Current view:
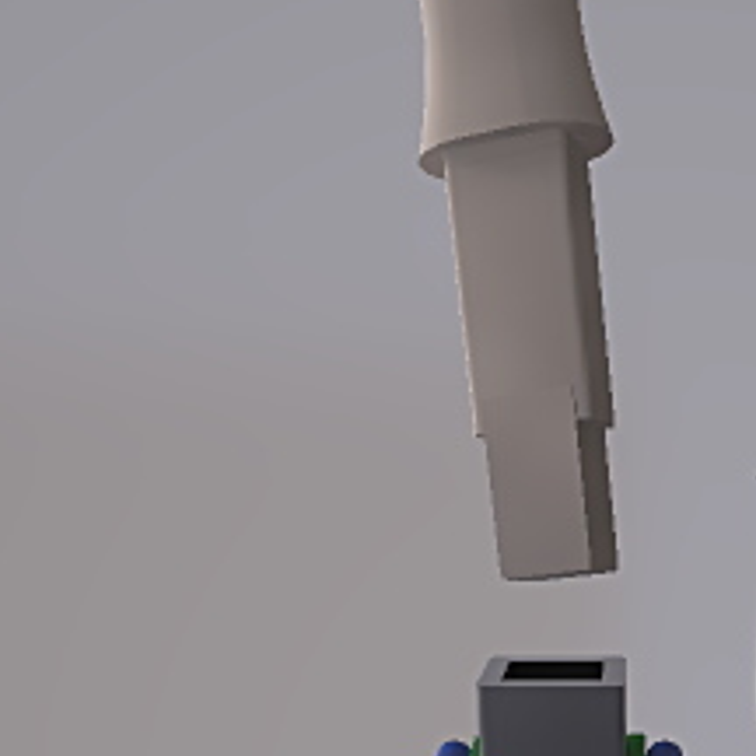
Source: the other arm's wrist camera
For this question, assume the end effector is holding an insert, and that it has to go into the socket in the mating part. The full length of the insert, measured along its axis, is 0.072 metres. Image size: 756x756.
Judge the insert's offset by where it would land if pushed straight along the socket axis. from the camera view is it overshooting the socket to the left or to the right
to the right

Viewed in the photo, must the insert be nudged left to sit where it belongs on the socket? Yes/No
Yes

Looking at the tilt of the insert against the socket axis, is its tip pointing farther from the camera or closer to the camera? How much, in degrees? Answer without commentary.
11° closer

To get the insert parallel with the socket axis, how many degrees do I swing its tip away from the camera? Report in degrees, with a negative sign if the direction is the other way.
+11

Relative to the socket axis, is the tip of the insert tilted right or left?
Right

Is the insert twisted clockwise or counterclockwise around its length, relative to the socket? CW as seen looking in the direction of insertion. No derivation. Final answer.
Clockwise

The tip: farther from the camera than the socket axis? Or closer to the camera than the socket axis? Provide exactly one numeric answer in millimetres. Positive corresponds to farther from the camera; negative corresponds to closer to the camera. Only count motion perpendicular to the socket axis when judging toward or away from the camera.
+1

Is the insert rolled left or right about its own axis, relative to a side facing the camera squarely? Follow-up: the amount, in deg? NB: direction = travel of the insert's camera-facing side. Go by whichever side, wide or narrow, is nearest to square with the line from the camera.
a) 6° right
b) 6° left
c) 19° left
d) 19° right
c

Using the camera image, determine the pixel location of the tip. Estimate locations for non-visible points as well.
(561, 575)

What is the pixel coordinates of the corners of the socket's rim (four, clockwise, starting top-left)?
(509, 660), (604, 660), (601, 681), (500, 681)

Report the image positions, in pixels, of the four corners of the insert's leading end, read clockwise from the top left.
(504, 579), (589, 569), (616, 571), (535, 581)

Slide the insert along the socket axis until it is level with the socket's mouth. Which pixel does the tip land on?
(563, 667)
